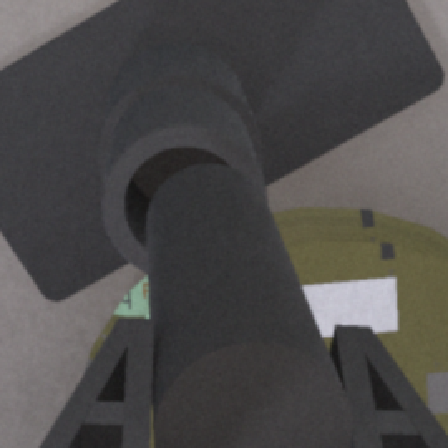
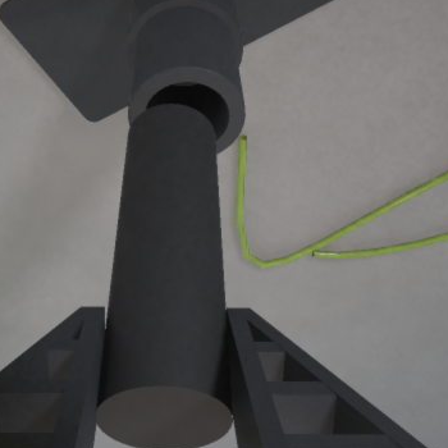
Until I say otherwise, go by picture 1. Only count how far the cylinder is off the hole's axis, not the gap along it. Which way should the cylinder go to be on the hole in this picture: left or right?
left

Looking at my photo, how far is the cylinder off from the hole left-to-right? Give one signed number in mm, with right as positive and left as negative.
+3 mm

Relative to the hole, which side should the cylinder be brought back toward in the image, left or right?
Left

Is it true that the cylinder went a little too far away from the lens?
Yes

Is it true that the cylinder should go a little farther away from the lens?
No

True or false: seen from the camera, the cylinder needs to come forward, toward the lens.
True
